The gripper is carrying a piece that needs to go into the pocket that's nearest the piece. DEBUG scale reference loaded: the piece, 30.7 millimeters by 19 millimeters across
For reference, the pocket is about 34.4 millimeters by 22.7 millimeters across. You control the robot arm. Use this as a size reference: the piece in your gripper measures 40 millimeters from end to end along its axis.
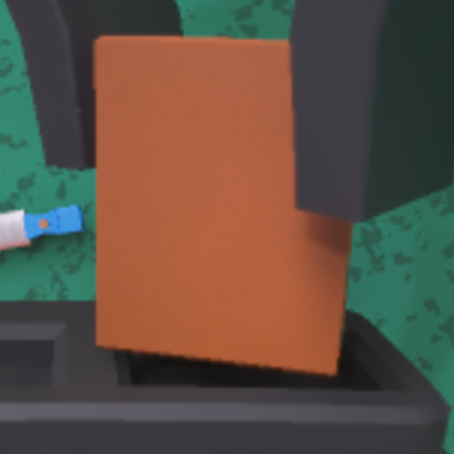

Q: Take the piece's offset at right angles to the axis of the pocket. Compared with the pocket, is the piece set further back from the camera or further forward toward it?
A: Further forward
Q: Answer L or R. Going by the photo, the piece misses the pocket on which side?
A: L
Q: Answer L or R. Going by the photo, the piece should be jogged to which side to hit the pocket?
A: R
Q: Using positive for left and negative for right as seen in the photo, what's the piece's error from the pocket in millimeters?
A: +3.5 mm
